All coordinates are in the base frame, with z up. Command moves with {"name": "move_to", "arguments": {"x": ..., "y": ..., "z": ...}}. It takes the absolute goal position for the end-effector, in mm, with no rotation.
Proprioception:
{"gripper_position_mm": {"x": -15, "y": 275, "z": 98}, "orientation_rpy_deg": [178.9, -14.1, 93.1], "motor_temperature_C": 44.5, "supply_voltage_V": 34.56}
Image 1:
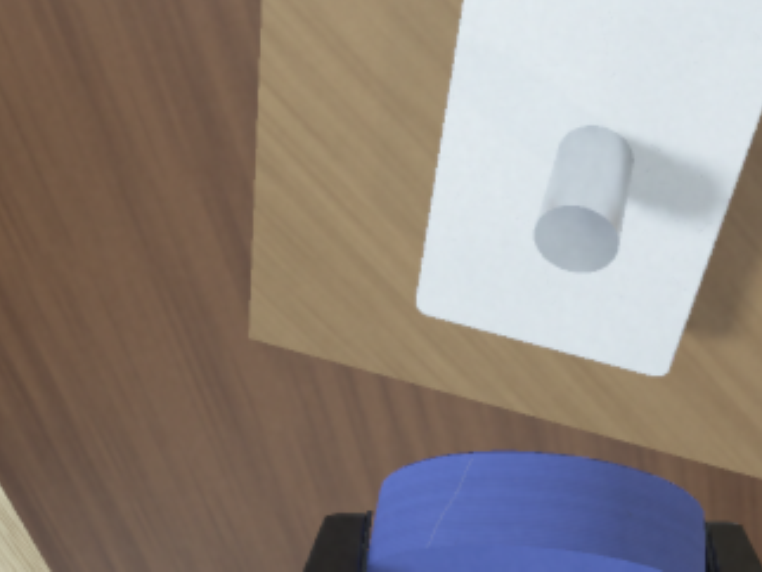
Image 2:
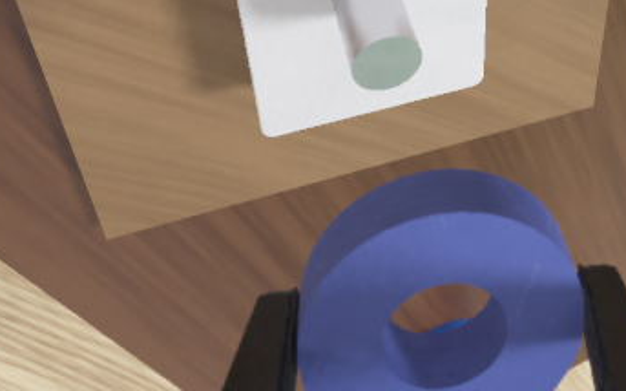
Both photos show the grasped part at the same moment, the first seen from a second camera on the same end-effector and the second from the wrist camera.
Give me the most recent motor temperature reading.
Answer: 44.5 C

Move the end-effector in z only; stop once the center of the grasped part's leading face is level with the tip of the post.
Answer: {"name": "move_to", "arguments": {"x": -15, "y": 275, "z": 50}}

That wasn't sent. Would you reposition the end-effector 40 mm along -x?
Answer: {"name": "move_to", "arguments": {"x": -55, "y": 275, "z": 98}}
